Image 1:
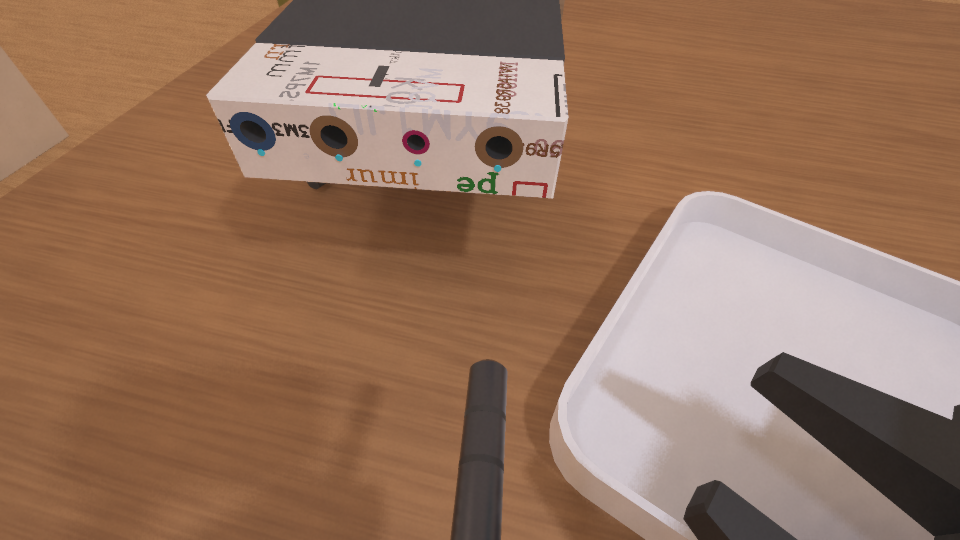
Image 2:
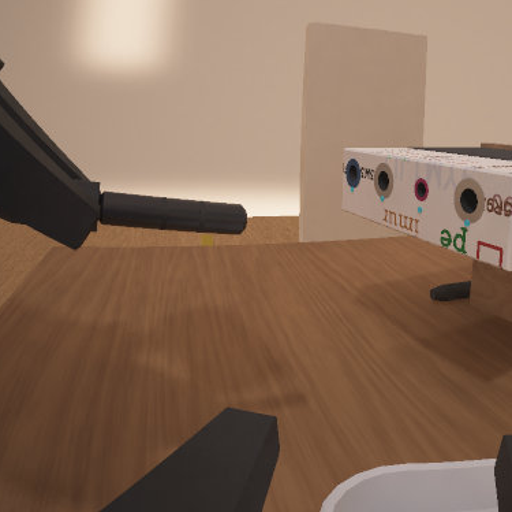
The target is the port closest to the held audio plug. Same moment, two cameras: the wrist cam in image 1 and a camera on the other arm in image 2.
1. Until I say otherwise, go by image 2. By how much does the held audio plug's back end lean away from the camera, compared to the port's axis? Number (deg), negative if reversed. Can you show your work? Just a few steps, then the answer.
If it were straight, the held audio plug would be seen about 74° from end-on
It's seen about 73° from end-on
Its back end leans 74 - 73 = 1° closer to the camera, so its tip points farther from the camera
Final answer: -1
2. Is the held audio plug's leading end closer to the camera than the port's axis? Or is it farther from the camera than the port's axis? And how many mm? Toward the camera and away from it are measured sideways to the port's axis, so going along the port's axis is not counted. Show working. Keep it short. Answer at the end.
Image 2: tip at (243, 219), port at (468, 200)
Image 1: tip at (488, 367), port at (498, 147)
Let g be the gap along the axis, d the offset away from image 2's camera, and s the offset downward in image 2
s ≈ 0.3 mm
In image 2 it looks 45.4 mm out along the axis: 0.73 g + 0.68 d = 45.4
In image 1 it looks 1.6 mm across the axis (right is positive): -0.97 d + 0.25 s = 1.6
Solving: g = 63.7 mm, d = -1.6 mm
Final answer: Closer, 1.6 mm
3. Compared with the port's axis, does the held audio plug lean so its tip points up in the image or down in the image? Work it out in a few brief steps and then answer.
Tip at (243, 219)
20 mm back along its center line: (148, 212)
If it were straight, that would be at (147, 224)
The difference has a component of 12.5 px up in the image
At about 5.22 px/mm, that's 12.5 / 5.22 = 2.4 mm
Its back end leans asin(2.4 / 20) = 7° that way, so its tip points down in the image
Final answer: Down
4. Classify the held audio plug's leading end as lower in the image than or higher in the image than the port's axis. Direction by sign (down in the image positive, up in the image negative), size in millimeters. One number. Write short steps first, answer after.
Tip at (243, 219), port at (468, 200)
Gap along the axis ≈ 63.7 mm
Pushed straight in, it lands at (472, 201)
Its miss has a component of 1.1 px down in the image
Scale that way ≈ 3.6 px/mm
Offset = 1.1 / 3.6 = 0.3 mm
Final answer: 0.3
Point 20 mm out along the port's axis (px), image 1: (494, 197)
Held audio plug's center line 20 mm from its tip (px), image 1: (479, 490)
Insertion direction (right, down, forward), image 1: [0.08, -0.76, 0.65]
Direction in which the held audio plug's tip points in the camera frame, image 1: [0.08, -0.67, 0.74]
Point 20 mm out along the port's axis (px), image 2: (411, 206)
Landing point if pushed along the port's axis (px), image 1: (505, 148)
